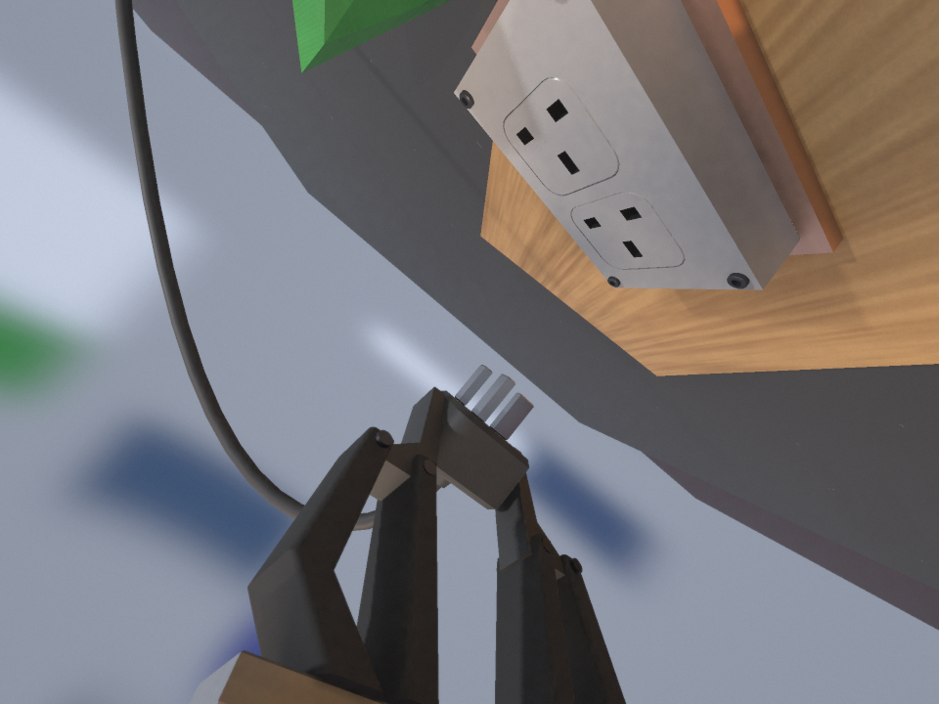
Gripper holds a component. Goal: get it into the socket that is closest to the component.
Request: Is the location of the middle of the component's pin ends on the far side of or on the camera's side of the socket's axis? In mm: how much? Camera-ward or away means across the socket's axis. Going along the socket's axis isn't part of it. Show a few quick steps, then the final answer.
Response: Leading end at (513, 387), socket at (622, 236)
Gap along the axis ≈ 76.5 mm
Pushed straight in, it lands at (628, 243)
Its miss has a component of 3.1 px away from the camera
Scale that way ≈ 1.43 px/mm
Offset = 3.1 / 1.43 = 2.2 mm
Answer: 2.2 mm to the far side

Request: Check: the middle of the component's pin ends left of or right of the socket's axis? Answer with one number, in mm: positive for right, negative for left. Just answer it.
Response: 3.6

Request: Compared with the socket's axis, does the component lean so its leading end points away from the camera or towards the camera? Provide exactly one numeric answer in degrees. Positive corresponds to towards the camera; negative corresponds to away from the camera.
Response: -2

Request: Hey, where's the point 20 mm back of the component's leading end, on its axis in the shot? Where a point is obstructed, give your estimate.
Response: (481, 427)

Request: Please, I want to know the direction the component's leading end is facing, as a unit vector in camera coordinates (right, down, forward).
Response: [0.64, -0.76, 0.11]

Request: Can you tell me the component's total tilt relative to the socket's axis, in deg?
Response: 2
